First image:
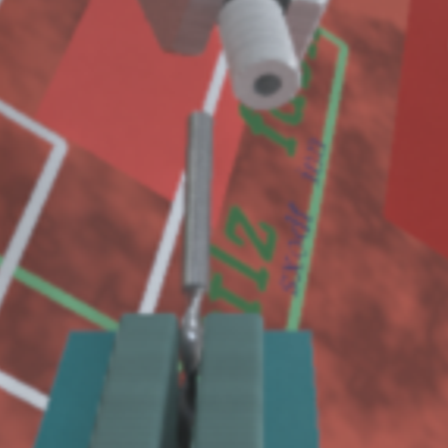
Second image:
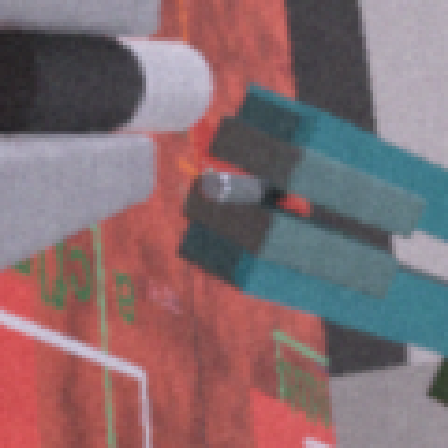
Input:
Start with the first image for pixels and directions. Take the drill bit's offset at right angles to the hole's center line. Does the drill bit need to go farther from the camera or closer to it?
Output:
Farther from the camera, by 5.6 mm.
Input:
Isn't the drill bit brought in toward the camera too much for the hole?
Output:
Yes
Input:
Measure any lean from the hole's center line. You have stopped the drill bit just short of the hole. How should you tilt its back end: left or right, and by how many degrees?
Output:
Right, 12°
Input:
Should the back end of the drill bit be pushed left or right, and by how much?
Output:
Right, 12°
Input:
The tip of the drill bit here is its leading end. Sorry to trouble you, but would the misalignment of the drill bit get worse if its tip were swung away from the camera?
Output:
No
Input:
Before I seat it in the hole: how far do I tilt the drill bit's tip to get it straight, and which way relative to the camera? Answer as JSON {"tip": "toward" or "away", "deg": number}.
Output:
{"tip": "away", "deg": 12}
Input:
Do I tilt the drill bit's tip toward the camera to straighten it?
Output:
No.
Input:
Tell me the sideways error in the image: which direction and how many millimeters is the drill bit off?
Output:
Left, 9.4 mm
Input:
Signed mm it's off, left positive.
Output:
9.4 mm
